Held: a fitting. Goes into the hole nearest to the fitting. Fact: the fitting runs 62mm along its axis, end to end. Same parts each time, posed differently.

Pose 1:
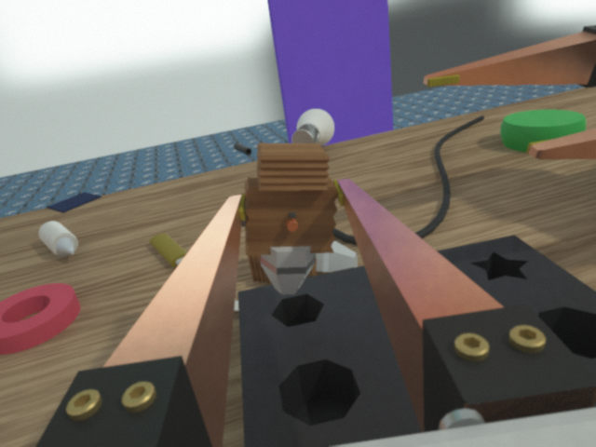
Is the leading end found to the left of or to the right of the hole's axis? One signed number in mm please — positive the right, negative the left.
-3.0
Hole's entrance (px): [298, 309]
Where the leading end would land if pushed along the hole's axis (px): [291, 311]
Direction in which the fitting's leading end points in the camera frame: [-0.04, 0.92, 0.40]
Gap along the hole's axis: 12.2 mm

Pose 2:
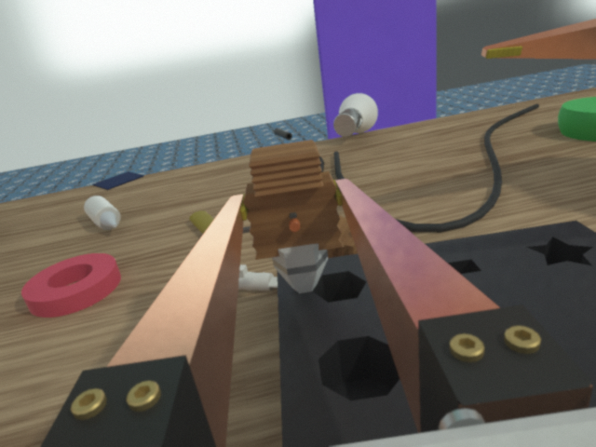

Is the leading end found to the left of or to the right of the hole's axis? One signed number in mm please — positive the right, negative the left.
-14.7
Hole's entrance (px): [338, 285]
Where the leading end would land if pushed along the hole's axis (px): [304, 286]
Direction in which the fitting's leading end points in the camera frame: [0.14, 0.90, 0.42]
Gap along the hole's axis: 0.1 mm

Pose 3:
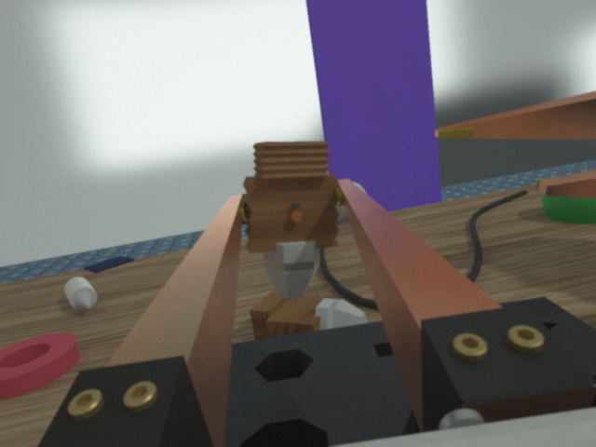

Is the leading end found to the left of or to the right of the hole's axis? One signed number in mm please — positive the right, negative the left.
8.1
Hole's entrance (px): [284, 364]
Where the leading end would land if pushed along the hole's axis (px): [301, 349]
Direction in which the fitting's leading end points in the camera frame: [0.02, 0.99, 0.17]
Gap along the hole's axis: 24.8 mm

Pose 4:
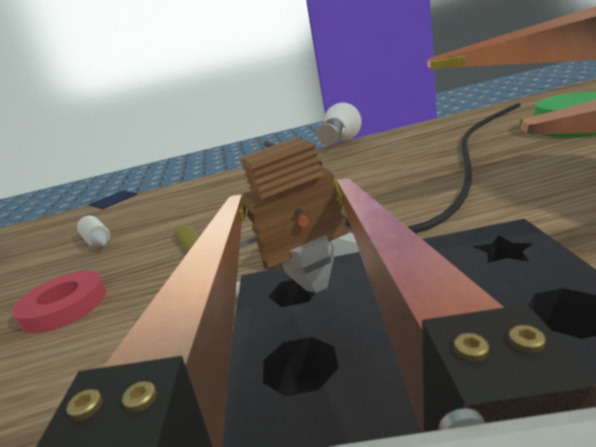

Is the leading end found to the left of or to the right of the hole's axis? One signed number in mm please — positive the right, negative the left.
11.0
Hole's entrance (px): [293, 291]
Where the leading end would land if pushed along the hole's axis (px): [320, 297]
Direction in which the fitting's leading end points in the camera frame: [0.28, 0.89, 0.37]
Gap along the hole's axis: 6.4 mm

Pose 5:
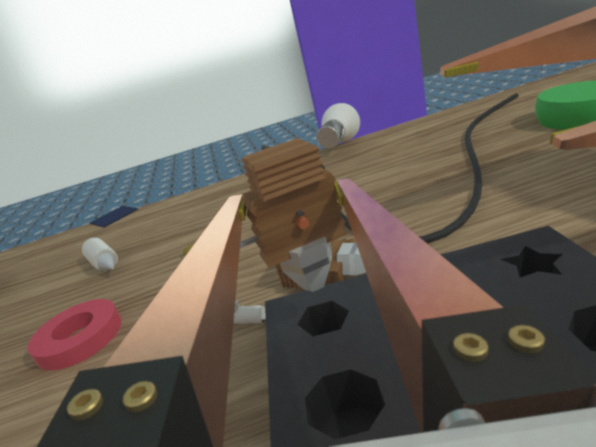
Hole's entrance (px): [323, 317]
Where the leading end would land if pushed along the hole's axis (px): [322, 314]
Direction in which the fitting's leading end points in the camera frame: [0.24, 0.87, 0.42]
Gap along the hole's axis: 16.6 mm

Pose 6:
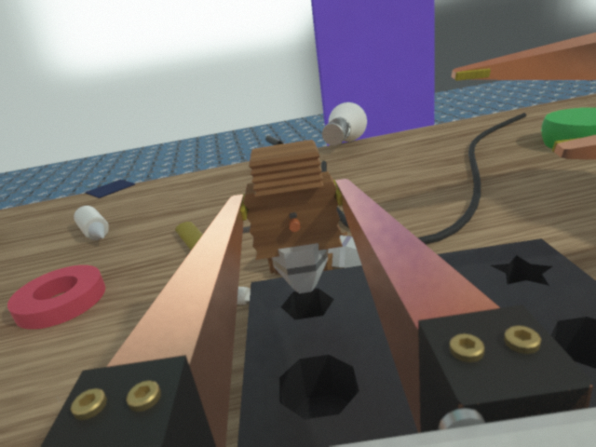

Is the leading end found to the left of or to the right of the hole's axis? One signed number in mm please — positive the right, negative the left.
0.0
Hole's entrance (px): [307, 303]
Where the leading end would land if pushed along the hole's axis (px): [307, 303]
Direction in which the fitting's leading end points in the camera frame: [0.14, 0.90, 0.42]
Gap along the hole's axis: 9.0 mm
